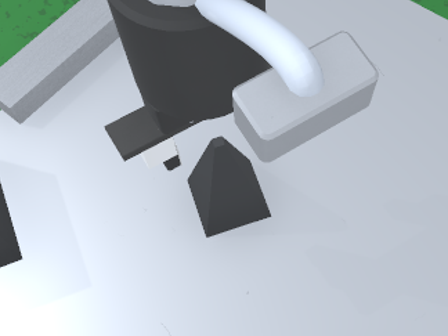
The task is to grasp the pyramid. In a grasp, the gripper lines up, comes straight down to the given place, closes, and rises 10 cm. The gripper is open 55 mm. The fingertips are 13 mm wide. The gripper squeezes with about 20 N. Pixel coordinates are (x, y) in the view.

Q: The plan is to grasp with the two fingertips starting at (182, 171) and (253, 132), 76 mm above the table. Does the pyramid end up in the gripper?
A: Yes
